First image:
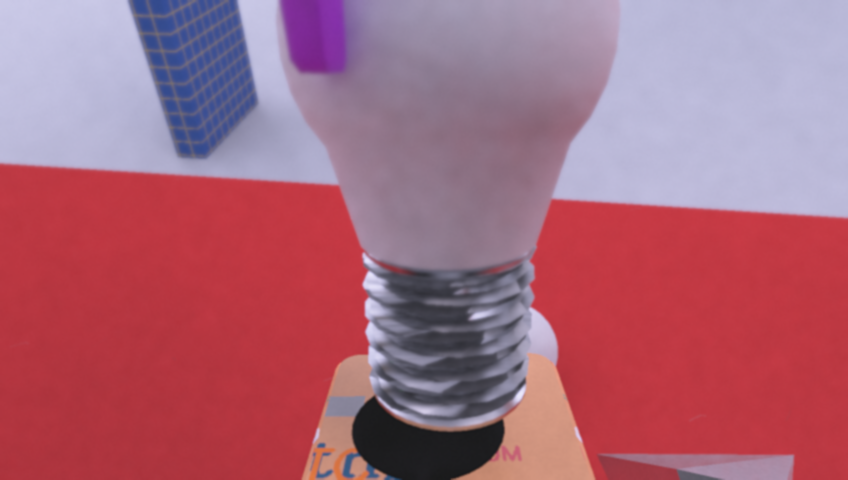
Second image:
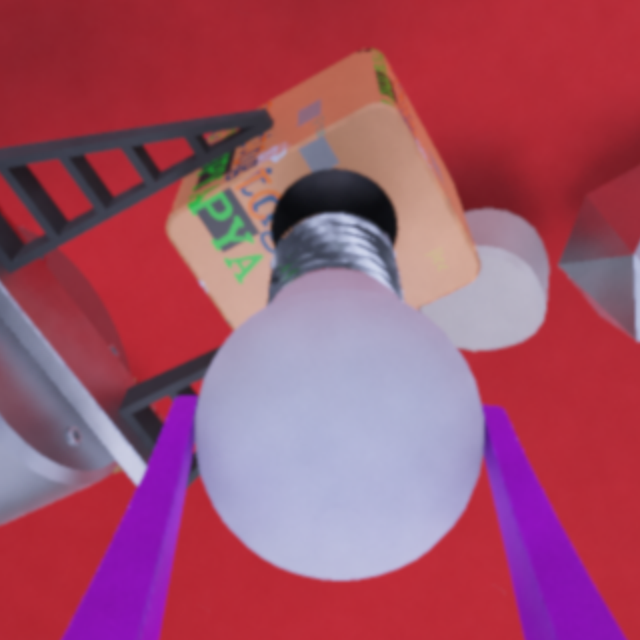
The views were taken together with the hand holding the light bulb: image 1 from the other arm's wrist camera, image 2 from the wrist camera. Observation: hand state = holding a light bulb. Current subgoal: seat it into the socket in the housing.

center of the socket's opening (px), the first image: (428, 424)
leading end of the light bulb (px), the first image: (449, 382)
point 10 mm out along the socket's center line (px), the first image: (426, 375)
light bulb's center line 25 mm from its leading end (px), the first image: (447, 240)
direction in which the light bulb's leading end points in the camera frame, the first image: [0.02, 0.93, 0.36]
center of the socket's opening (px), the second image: (334, 228)
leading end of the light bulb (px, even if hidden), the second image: (334, 269)
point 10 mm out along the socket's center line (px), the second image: (334, 248)
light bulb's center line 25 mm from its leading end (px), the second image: (336, 332)
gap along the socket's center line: 10.2 mm
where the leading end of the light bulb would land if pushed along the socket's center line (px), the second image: (333, 247)
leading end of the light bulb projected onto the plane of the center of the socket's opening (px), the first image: (449, 432)
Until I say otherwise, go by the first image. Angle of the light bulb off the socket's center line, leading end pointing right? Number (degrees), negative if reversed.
-0.3
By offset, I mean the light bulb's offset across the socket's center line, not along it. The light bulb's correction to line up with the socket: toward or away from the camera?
Away
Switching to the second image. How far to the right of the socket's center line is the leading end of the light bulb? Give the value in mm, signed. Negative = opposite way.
-0.2
